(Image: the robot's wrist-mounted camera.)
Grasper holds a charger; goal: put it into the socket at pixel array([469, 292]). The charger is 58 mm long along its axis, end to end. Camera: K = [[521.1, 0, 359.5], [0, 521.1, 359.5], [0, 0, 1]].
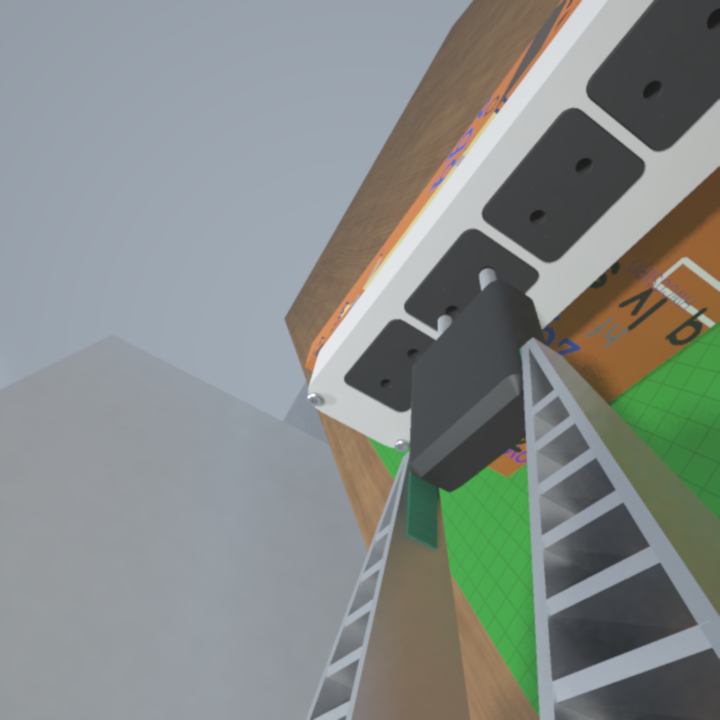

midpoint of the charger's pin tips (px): (465, 298)
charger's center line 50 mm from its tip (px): (478, 420)
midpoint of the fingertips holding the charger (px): (474, 411)
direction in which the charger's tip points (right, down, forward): [0.10, -0.62, 0.78]
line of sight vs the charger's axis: 32 degrees
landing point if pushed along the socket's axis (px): (461, 252)

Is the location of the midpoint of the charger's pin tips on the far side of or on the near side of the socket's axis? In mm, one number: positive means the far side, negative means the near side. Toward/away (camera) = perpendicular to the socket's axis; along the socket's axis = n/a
-16

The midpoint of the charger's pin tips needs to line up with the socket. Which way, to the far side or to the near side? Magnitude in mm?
far side, 16 mm

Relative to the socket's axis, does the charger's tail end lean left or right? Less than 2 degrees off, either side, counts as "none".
none
